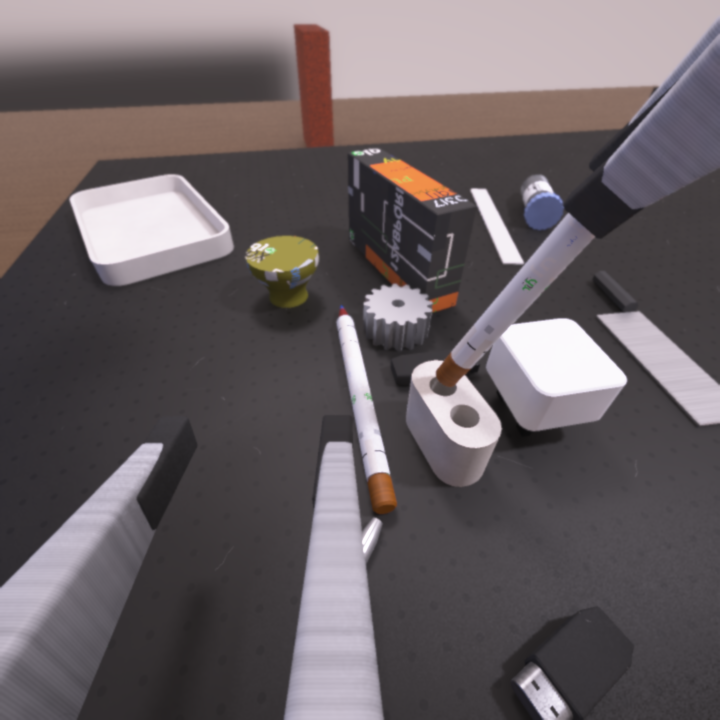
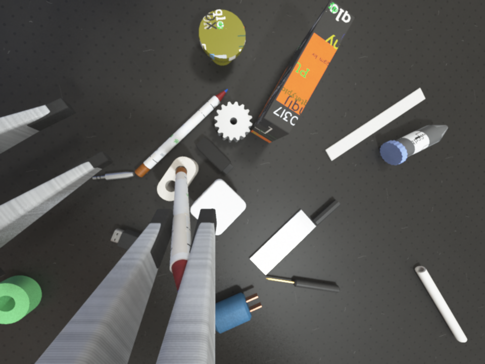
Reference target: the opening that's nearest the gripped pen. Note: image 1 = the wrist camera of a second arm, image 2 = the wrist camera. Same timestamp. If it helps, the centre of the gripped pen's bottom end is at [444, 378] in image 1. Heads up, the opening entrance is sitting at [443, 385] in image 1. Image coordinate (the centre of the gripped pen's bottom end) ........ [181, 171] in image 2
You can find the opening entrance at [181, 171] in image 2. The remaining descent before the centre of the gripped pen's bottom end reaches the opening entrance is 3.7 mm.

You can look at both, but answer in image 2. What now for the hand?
Swing the gripped pen's tail end 9° left and 20° toward the top of the picture, pivoting on its leading end. Shift the gripped pen 0.9 mm left. Then slide it straight in.
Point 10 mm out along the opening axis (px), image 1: [446, 369]
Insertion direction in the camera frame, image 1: [0.00, 0.72, 0.70]
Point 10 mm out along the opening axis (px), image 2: [179, 171]
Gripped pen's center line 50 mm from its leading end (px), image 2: [181, 195]
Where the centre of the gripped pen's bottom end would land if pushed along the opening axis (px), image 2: [181, 171]
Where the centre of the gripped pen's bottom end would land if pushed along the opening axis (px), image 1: [443, 384]
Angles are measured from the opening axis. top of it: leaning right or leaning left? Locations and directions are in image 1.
right
